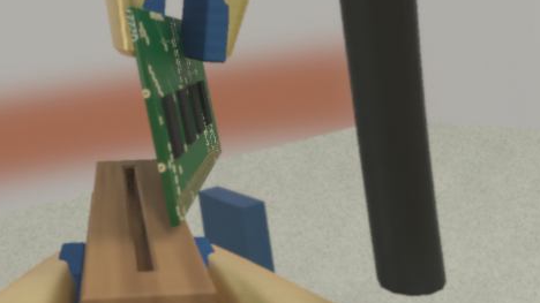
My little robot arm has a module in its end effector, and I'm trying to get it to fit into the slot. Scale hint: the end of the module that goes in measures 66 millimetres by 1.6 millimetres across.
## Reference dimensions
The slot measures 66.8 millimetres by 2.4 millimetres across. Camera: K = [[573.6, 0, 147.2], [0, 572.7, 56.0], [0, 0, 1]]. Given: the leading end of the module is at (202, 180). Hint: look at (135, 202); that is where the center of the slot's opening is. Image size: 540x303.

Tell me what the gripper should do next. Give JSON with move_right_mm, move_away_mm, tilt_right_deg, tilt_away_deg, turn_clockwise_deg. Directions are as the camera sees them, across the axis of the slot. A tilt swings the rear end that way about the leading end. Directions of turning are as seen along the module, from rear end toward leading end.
{"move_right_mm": -14.1, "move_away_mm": -10.6, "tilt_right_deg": 10, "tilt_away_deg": -3, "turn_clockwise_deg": -17}
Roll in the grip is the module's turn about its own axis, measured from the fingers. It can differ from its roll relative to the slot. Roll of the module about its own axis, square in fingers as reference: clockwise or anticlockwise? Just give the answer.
clockwise
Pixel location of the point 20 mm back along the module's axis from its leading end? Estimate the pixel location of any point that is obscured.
(184, 89)
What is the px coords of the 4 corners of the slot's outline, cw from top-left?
(124, 166), (134, 166), (154, 268), (137, 268)
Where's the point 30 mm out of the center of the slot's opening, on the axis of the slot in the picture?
(131, 52)
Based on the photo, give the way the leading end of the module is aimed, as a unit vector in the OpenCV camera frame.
[0.20, 0.98, -0.03]
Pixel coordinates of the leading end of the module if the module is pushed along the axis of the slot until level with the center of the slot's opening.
(203, 187)
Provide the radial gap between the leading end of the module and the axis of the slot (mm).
18
